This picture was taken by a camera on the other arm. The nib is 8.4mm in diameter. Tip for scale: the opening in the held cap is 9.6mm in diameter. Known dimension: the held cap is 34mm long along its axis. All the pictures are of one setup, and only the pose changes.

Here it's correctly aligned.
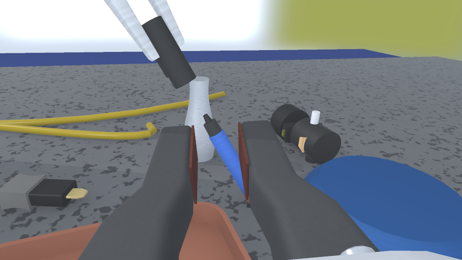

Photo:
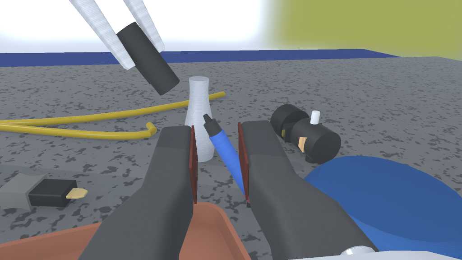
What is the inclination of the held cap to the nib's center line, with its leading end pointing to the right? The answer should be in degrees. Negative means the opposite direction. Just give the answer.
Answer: 6.1
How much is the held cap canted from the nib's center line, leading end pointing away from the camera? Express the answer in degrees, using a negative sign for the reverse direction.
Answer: 2.8
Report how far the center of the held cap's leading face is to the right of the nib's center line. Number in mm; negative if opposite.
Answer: -8.5
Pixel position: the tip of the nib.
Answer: (205, 114)
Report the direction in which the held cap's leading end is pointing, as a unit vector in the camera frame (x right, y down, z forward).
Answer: [0.55, 0.75, 0.35]

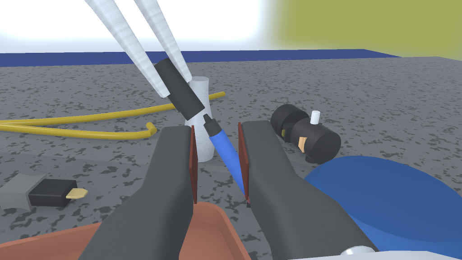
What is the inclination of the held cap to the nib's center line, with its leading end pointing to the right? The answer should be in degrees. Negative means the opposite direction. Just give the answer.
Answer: 5.6
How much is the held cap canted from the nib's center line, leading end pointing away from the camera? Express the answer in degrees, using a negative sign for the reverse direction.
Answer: -11.0
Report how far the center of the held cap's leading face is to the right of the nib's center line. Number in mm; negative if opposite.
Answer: -4.0
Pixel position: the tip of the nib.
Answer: (205, 114)
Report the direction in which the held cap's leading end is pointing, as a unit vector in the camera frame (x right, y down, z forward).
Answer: [0.59, 0.80, 0.12]

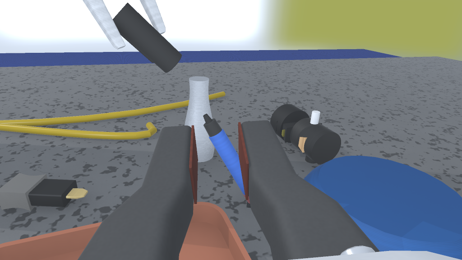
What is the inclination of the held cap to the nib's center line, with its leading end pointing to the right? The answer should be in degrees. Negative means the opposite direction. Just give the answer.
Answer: 16.7
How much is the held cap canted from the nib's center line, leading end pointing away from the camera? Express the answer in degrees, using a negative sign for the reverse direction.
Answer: 12.4
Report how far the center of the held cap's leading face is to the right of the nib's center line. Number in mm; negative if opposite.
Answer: -0.4
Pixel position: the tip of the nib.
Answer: (205, 114)
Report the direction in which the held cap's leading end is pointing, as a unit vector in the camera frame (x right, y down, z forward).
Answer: [0.65, 0.58, 0.49]

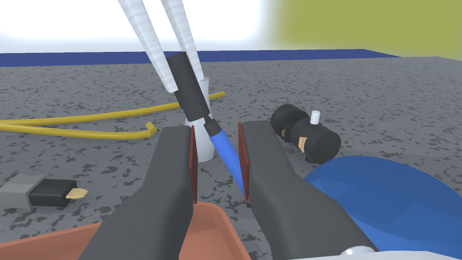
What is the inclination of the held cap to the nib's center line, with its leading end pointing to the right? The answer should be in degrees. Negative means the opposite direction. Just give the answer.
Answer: -8.5
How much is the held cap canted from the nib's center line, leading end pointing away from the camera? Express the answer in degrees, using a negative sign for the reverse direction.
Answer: -4.0
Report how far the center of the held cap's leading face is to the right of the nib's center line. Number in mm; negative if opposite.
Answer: -3.3
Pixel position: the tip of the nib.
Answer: (205, 114)
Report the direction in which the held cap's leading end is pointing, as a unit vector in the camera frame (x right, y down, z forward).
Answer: [0.36, 0.91, 0.22]

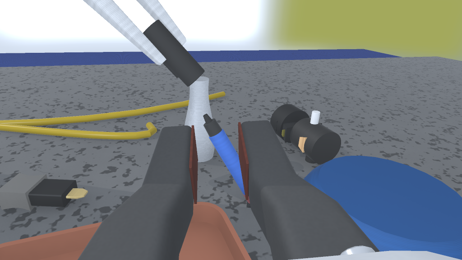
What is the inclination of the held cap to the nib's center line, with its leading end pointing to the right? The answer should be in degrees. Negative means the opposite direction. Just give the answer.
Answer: 12.8
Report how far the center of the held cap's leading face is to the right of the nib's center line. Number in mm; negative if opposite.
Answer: 5.9
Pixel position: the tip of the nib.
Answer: (205, 114)
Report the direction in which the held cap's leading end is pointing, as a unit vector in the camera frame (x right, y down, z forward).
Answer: [0.66, 0.70, 0.28]

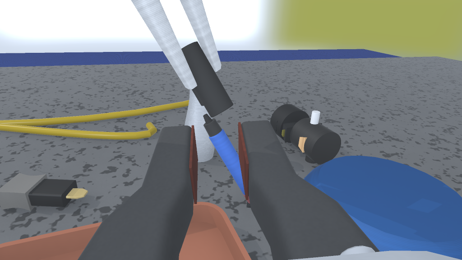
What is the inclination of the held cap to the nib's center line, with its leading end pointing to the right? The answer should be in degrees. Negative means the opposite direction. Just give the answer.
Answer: 0.2
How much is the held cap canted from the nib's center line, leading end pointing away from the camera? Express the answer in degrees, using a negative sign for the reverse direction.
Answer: -9.5
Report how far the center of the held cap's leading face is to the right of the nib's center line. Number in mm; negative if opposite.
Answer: 8.8
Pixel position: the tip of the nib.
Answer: (205, 114)
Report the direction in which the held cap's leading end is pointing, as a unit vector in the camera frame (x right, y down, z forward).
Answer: [0.50, 0.85, 0.14]

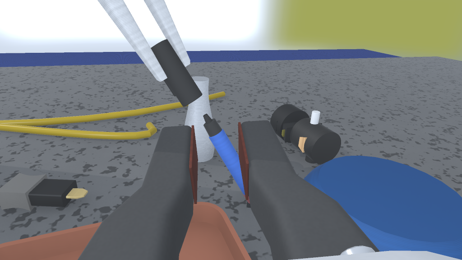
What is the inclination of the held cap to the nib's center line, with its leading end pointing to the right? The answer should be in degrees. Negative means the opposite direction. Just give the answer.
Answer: 2.2
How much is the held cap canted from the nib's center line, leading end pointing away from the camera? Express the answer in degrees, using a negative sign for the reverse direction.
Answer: -3.9
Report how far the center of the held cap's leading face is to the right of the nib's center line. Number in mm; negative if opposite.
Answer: -1.7
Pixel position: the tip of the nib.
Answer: (205, 114)
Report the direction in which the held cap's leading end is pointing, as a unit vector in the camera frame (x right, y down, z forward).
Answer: [0.52, 0.82, 0.24]
